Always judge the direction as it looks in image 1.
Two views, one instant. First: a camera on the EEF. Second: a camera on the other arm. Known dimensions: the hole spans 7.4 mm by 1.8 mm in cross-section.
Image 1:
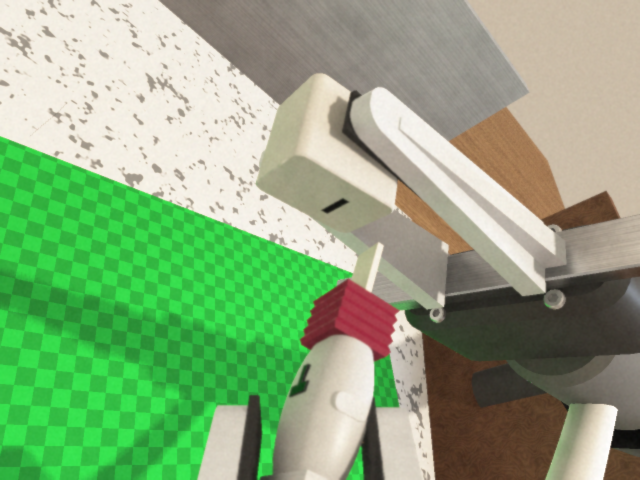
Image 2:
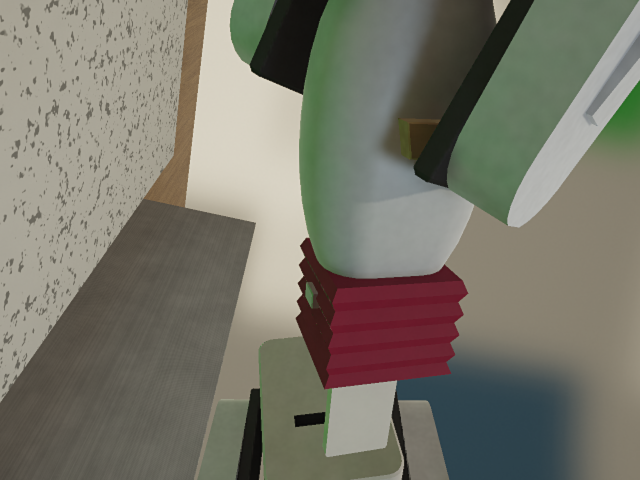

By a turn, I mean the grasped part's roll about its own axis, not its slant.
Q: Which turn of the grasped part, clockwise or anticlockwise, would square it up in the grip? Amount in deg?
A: anticlockwise, 31.1 degrees
